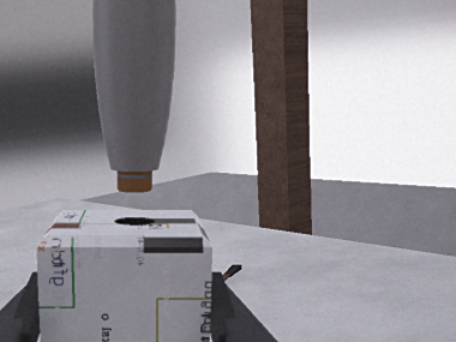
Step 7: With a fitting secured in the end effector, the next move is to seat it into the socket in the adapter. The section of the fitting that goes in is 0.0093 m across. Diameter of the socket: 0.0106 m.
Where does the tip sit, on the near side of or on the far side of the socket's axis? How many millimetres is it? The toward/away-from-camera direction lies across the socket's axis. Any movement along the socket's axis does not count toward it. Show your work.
Tip at (134, 190), socket at (134, 221)
Gap along the axis ≈ 8.4 mm
Pushed straight in, it lands at (134, 221)
Its miss has a component of 0.1 px to the near side
Scale that way ≈ 0.76 px/mm
Offset = 0.1 / 0.76 = 0.1 mm
Final answer: near side, 0.1 mm
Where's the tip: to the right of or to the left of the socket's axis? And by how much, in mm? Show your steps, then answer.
Tip at (134, 190), socket at (134, 221)
Gap along the axis ≈ 8.4 mm
Pushed straight in, it lands at (134, 221)
Its miss has a component of 0.1 px left
Scale that way ≈ 3.72 px/mm
Offset = 0.1 / 3.72 = 0.0 mm
Final answer: 0.0 mm
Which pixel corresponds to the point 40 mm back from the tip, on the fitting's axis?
(134, 30)
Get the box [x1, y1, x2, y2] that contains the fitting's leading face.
[118, 187, 151, 192]
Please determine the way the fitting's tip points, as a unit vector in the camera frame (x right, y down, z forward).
[0.00, 0.97, 0.25]
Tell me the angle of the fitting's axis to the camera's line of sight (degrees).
81°
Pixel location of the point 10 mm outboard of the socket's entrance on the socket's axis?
(134, 184)
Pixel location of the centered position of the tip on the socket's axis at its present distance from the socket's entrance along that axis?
(134, 190)
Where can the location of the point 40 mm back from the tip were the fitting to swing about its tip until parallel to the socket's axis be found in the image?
(134, 30)
